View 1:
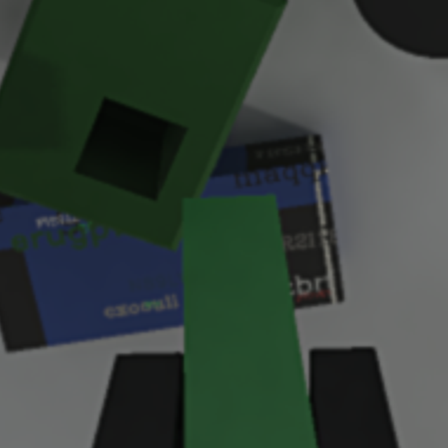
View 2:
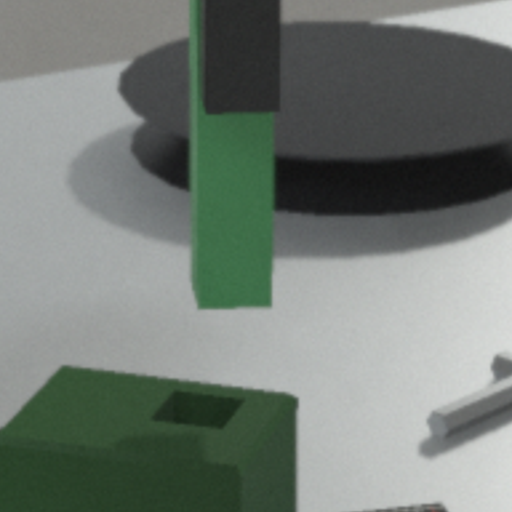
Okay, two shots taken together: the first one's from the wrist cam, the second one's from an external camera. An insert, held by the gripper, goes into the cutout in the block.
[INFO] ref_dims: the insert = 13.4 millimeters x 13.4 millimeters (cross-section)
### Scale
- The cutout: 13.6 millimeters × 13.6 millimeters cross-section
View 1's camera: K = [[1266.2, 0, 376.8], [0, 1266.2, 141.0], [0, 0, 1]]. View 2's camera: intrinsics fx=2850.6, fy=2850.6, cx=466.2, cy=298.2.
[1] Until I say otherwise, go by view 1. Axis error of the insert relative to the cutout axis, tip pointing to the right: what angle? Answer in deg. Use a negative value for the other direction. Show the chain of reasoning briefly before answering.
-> Tip at (229, 237)
30 mm back along its center line: (239, 348)
If it were straight, that would be at (230, 348)
The difference has a component of 8.5 px to the right
At about 7.97 px/mm, that's 8.5 / 7.97 = 1.1 mm
Its rear end leans asin(1.1 / 30) = 2° that way, so its tip points to the left
Answer: -2

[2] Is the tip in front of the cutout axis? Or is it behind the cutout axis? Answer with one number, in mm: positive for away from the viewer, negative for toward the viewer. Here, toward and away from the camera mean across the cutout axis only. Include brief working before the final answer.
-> View 1: tip at (229, 237), cutout at (130, 150)
View 2: tip at (231, 296), cutout at (197, 409)
Let g be the gap along the axis, d the offset away from view 1's camera, and s the offset to the right in view 1
s ≈ 15.7 mm
In view 1 it looks 10.4 mm out along the axis: 0.41 g + 0.91 d - 0.09 s = 10.4
In view 2 it looks 20.6 mm out along the axis: 0.91 g - 0.01 d + 0.41 s = 20.6
Solving: g = 15.6 mm, d = 5.9 mm
Answer: 5.9

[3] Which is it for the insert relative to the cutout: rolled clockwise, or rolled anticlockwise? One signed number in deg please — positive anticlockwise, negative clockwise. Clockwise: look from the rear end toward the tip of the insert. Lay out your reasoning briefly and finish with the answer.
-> Across its tip, its midline runs from (183, 239) to (275, 235)
Matched to the cutout, that would run from (187, 223) to (271, 251)
So it's rolled about 24° anticlockwise
Answer: 24

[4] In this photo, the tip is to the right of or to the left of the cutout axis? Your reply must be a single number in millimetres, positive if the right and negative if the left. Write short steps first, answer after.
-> Tip at (229, 237), cutout at (130, 150)
Gap along the axis ≈ 15.6 mm
Pushed straight in, it lands at (229, 191)
Its miss has a component of 101.5 px to the right
Scale that way ≈ 6.45 px/mm
Offset = 101.5 / 6.45 = 15.7 mm
Answer: 15.7

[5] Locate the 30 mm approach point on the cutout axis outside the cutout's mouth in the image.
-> (115, 240)

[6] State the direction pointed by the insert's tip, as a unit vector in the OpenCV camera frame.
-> [-0.15, -0.40, 0.91]

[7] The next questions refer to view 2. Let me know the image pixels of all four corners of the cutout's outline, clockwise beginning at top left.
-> (173, 390), (245, 399), (222, 429), (149, 419)

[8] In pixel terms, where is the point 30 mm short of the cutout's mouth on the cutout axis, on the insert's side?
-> (197, 252)

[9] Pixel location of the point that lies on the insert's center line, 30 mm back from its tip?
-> (231, 138)

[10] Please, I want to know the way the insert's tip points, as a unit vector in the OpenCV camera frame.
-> [-0.03, 0.94, 0.34]

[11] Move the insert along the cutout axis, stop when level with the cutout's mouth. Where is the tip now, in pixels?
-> (231, 374)
